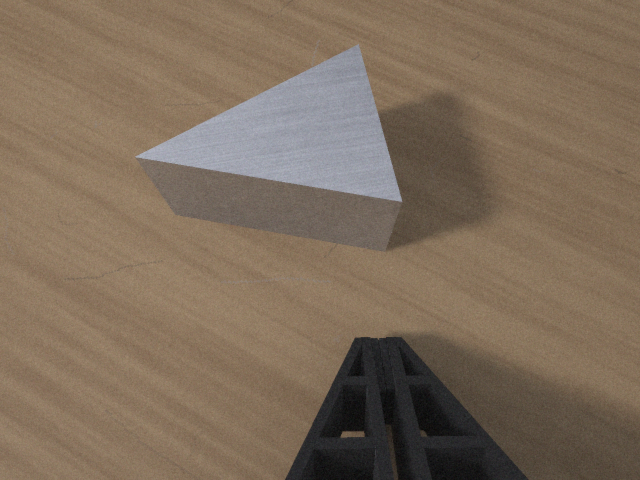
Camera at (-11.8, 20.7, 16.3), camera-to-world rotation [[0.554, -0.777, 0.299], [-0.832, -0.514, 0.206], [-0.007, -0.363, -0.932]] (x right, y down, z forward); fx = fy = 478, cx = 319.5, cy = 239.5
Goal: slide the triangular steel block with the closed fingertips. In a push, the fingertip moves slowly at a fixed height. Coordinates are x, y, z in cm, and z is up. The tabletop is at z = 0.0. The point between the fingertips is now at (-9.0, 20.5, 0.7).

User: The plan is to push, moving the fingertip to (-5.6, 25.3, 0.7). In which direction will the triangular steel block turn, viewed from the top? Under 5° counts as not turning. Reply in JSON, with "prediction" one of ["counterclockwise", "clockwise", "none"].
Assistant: {"prediction": "counterclockwise"}
